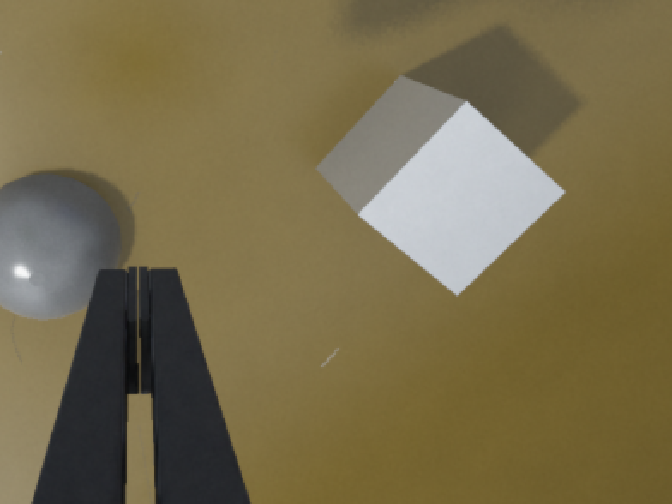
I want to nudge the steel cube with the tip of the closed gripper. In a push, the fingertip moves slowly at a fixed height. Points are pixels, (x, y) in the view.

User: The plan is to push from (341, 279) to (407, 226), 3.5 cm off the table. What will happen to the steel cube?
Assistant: It slides along with almost no turn.
